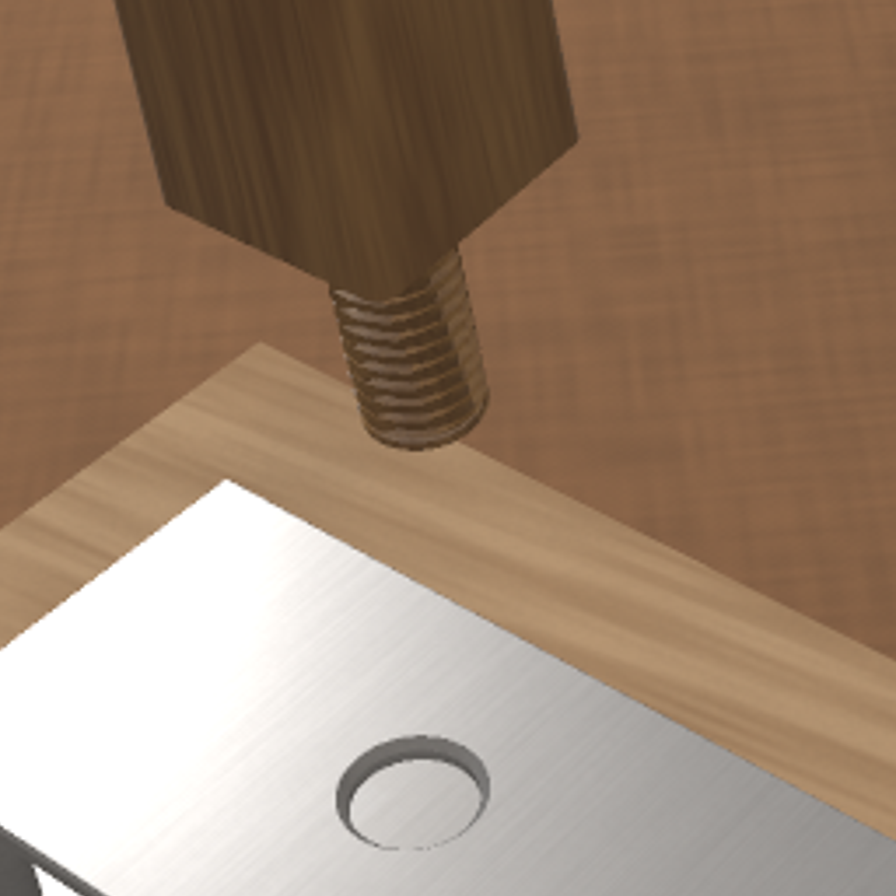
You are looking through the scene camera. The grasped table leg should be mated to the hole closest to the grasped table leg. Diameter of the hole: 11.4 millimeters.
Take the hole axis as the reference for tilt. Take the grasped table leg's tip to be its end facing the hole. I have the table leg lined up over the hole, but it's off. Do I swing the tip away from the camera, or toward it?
Toward the camera.

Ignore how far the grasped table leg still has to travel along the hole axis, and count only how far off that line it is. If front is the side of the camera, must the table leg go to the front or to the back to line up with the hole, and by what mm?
To the front, 1 mm.

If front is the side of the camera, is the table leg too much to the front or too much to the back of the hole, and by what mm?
Too much to the back, 1 mm.

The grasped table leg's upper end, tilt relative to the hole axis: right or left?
Left

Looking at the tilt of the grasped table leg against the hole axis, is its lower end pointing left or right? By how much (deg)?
4° right
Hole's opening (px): (413, 792)
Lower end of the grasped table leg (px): (425, 408)
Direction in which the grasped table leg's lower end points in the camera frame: [0.10, 0.66, 0.75]
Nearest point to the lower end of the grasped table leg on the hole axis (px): (353, 425)
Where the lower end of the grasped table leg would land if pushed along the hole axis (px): (475, 776)
